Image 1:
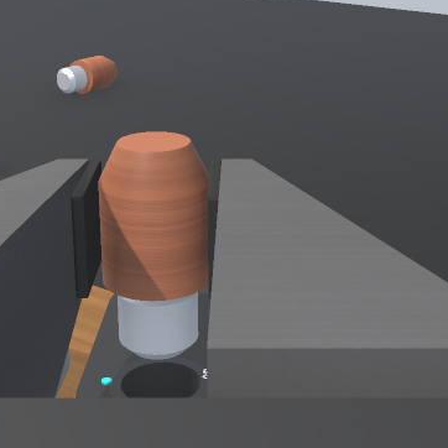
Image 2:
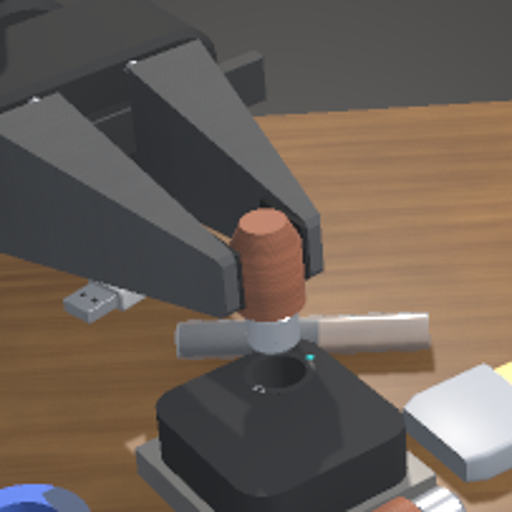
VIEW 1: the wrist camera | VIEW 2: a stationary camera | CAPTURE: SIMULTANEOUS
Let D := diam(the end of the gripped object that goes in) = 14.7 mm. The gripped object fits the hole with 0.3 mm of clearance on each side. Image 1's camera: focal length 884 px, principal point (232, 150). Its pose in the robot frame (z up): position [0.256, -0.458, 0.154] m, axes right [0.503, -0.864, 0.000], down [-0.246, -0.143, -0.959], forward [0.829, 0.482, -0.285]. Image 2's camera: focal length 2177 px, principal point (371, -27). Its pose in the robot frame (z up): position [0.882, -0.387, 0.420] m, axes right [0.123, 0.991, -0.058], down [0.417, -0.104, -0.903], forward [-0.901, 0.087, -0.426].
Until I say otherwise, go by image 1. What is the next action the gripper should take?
Move the gripped object 1 mm further from the camera. Then guide it straight in.
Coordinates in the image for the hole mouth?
(160, 382)
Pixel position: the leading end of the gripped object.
(159, 345)
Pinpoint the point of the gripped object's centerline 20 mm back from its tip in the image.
(156, 246)
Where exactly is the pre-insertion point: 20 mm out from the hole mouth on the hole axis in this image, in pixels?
(158, 287)
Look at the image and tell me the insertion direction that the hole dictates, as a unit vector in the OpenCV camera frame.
[0.00, 0.96, 0.29]
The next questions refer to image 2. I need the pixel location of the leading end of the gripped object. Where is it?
(274, 344)
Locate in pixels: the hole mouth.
(279, 372)
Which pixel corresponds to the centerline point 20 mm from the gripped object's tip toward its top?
(268, 283)
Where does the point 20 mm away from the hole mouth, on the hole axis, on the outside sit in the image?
(273, 311)
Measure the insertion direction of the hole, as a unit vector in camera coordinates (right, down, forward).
[0.06, 0.90, 0.43]
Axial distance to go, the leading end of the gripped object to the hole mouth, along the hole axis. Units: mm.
9 mm
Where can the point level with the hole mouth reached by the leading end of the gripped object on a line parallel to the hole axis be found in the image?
(276, 370)
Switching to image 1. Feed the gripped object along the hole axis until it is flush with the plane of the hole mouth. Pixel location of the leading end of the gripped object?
(160, 386)
